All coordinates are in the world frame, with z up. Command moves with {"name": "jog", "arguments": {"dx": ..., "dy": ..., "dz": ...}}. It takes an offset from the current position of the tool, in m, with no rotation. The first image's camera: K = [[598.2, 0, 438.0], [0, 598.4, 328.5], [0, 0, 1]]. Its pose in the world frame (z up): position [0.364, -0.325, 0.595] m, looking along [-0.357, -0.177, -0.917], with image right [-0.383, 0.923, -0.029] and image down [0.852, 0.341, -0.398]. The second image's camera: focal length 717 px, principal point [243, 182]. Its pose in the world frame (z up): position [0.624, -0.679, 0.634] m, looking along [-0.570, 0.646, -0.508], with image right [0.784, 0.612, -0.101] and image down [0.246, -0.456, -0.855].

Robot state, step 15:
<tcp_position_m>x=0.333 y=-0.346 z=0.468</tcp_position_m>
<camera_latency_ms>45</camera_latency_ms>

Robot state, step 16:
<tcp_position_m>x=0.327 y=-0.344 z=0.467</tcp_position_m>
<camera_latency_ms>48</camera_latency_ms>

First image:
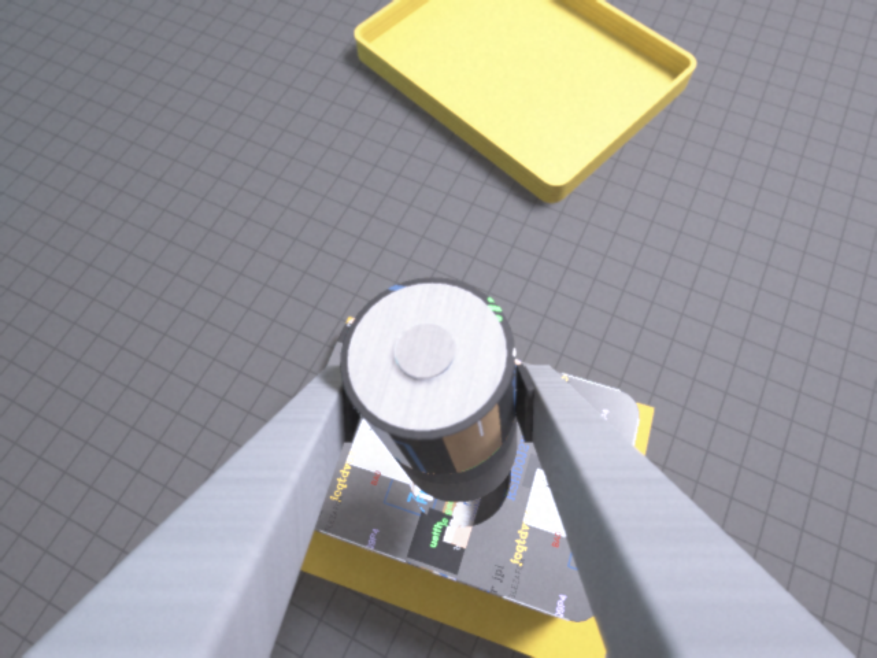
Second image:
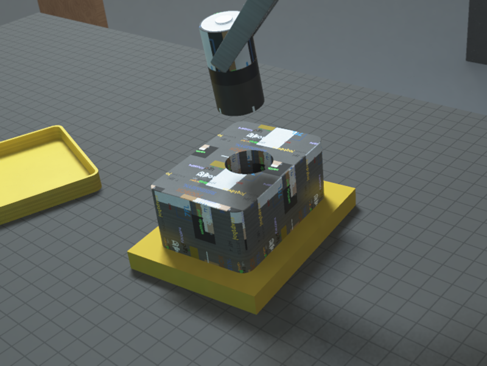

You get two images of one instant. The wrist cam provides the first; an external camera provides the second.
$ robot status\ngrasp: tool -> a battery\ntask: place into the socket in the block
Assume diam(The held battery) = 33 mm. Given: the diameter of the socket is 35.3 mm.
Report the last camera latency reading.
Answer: 48 ms
